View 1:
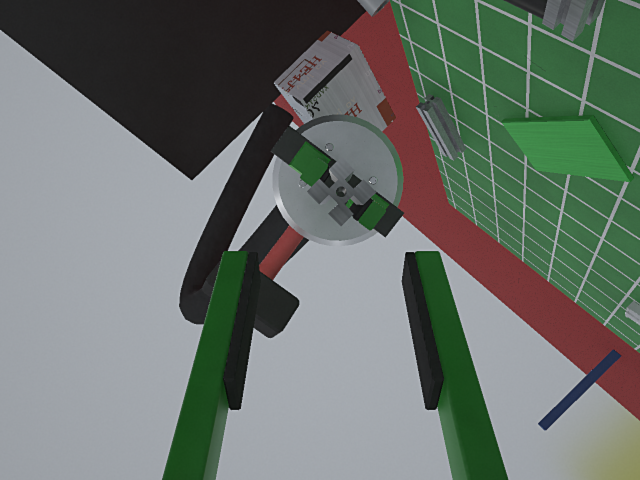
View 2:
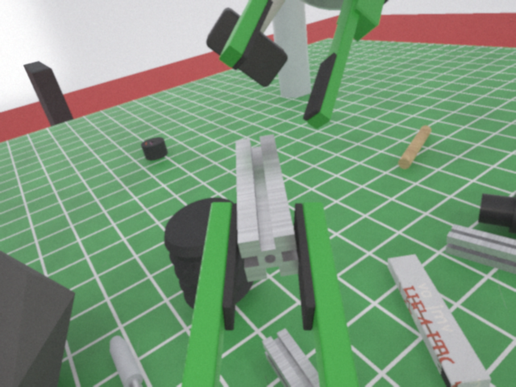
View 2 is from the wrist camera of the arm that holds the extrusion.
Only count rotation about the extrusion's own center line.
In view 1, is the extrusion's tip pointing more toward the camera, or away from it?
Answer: toward

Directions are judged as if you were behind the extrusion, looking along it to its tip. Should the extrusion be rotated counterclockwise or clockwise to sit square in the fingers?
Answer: clockwise

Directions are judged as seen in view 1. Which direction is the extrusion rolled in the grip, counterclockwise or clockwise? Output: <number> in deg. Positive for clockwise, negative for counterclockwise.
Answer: +9

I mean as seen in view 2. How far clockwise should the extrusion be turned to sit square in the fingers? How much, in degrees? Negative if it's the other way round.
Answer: +9
